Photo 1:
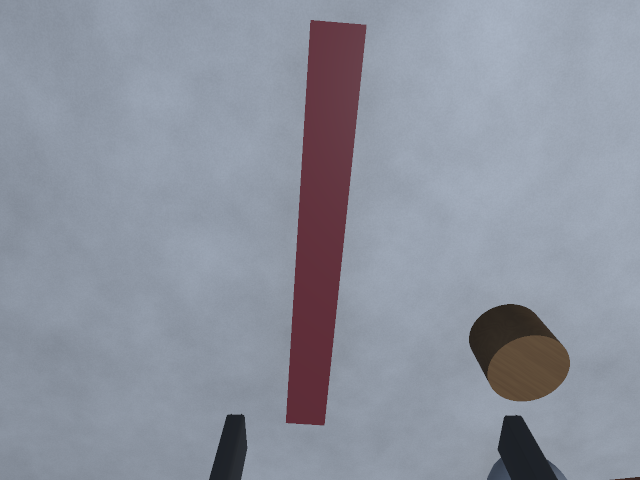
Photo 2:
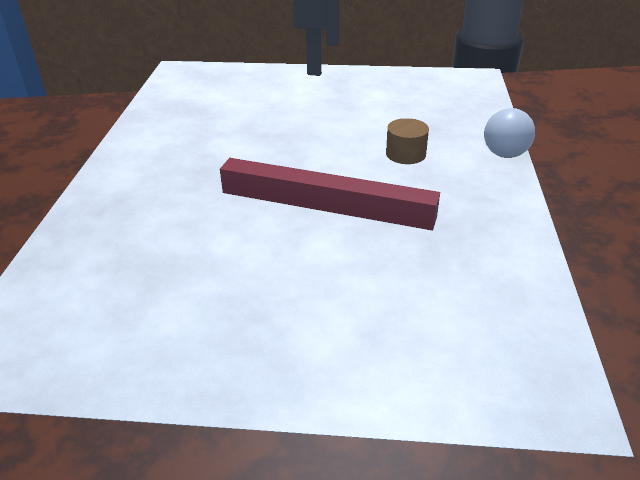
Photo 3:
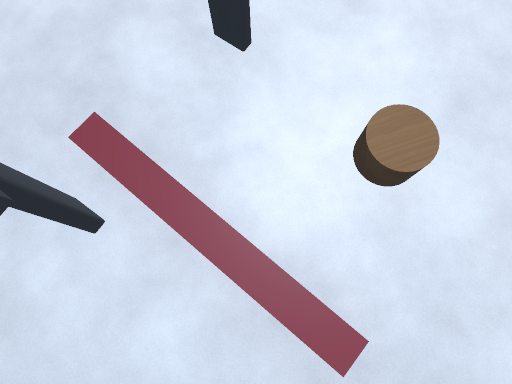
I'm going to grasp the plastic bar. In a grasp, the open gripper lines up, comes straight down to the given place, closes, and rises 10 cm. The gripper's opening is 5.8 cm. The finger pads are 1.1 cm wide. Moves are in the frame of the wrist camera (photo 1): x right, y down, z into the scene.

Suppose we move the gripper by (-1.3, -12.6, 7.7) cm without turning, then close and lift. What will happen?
It's held firmly, and lifts cleanly.

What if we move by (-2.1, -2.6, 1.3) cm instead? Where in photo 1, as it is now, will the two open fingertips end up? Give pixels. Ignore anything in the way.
(175, 308) and (397, 308)

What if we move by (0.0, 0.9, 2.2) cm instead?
(260, 426) and (466, 426)
